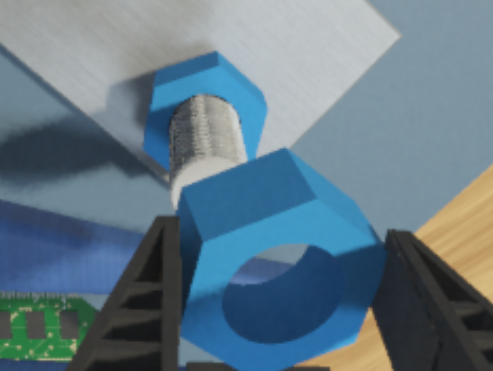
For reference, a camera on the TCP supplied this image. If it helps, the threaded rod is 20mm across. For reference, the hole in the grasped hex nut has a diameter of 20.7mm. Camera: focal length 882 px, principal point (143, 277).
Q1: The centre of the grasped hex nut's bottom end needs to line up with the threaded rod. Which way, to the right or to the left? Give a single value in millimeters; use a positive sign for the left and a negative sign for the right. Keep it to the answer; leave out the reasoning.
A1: +7.8
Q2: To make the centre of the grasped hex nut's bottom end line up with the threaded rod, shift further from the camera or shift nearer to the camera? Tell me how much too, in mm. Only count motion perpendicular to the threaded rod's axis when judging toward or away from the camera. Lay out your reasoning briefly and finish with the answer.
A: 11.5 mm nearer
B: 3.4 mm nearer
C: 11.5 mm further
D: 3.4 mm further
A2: Leading end at (256, 238), threaded rod at (211, 196)
Gap along the axis ≈ 48.6 mm
Pushed straight on, it lands at (238, 144)
Its miss has a component of 46.7 px nearer to the camera
Scale that way ≈ 4.06 px/mm
Offset = 46.7 / 4.06 = 11.5 mm
Answer: C
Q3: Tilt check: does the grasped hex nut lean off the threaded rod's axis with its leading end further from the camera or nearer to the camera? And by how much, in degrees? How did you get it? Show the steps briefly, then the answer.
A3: Leading end at (256, 238)
10 mm back along its center line: (271, 270)
If it were straight, that would be at (261, 263)
The difference has a component of 9.1 px further from the camera
At about 5.21 px/mm, that's 9.1 / 5.21 = 1.7 mm
Its rear end leans asin(1.7 / 10) = 10° that way, so its leading end points nearer to the camera
Answer: 10° nearer
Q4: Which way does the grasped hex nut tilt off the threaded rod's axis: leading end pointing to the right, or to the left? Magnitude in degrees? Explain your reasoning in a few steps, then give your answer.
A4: Leading end at (256, 238)
10 mm back along its center line: (271, 270)
If it were straight, that would be at (261, 263)
The difference has a component of 9.9 px to the right
At about 5.96 px/mm, that's 9.9 / 5.96 = 1.7 mm
Its rear end leans asin(1.7 / 10) = 10° that way, so its leading end points to the left
Answer: 10° left
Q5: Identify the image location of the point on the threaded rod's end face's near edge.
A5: (205, 160)
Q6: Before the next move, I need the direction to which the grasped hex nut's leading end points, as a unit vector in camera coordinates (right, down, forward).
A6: [-0.17, -0.59, 0.79]
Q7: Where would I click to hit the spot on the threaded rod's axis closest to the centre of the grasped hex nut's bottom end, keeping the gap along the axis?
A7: (221, 299)
